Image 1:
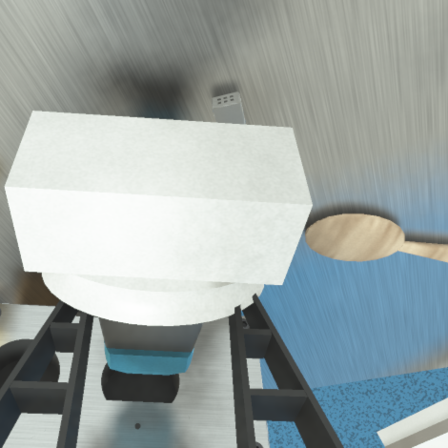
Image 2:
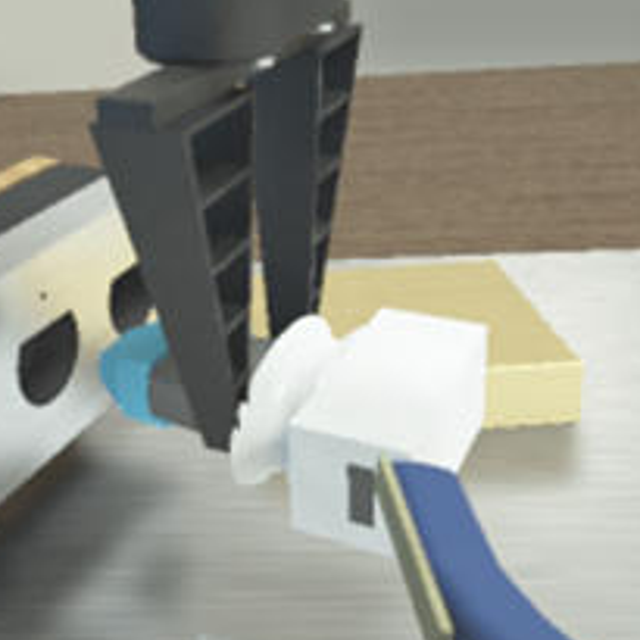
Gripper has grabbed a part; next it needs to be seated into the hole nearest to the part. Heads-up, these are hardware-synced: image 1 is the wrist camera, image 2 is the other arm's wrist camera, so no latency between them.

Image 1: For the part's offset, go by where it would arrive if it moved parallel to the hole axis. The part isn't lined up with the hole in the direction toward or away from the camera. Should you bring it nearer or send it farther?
Farther
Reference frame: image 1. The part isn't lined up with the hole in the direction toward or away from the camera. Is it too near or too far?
Too near
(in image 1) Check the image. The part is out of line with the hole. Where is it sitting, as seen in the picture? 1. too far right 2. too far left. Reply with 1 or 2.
1
